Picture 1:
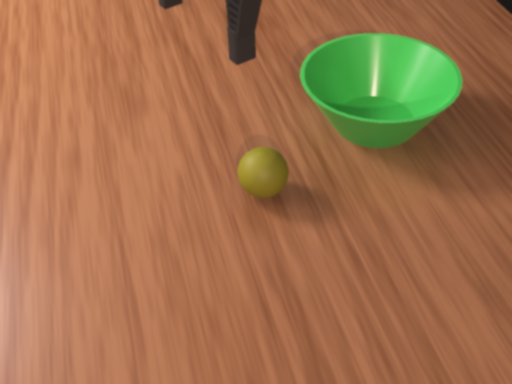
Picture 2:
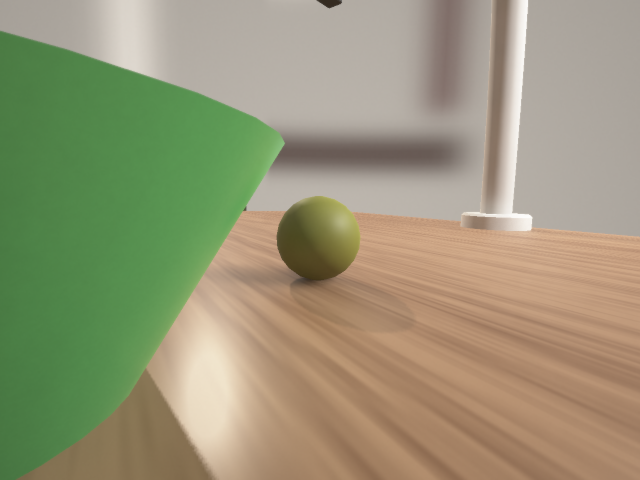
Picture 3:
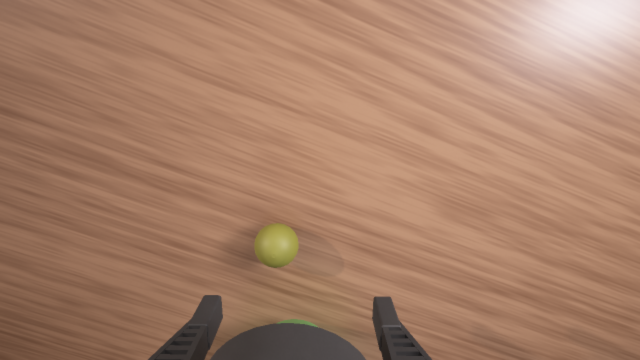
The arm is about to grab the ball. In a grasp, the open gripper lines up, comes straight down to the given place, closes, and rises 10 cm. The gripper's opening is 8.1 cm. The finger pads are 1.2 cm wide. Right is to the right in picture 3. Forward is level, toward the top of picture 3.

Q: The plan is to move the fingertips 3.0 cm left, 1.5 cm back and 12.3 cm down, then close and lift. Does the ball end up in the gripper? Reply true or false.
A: true

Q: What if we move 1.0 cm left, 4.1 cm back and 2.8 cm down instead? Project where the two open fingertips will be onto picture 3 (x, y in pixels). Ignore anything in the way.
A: (223, 333) and (347, 334)

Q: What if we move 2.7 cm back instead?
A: (226, 347) and (370, 348)
